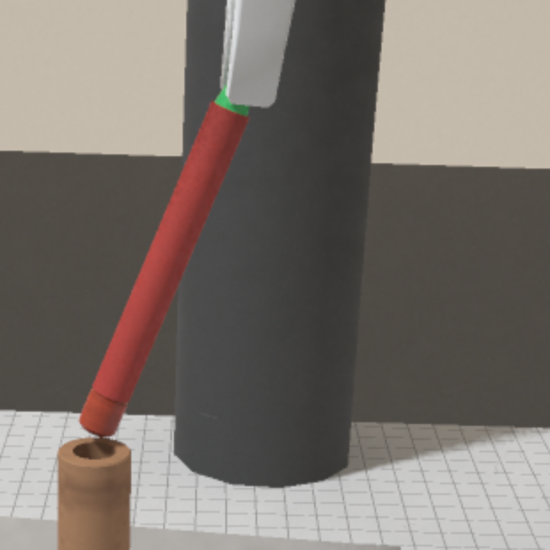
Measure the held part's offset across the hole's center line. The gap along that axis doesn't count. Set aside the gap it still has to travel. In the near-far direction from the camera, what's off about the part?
It's too far from the camera.
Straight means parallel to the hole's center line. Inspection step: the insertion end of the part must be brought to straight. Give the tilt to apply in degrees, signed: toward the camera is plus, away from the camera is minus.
-4°
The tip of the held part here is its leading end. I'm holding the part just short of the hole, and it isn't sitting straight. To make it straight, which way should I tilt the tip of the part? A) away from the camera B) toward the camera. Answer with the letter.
A
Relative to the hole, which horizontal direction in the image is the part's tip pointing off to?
Left
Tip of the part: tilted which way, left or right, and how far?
21° to the left
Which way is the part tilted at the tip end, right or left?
Left
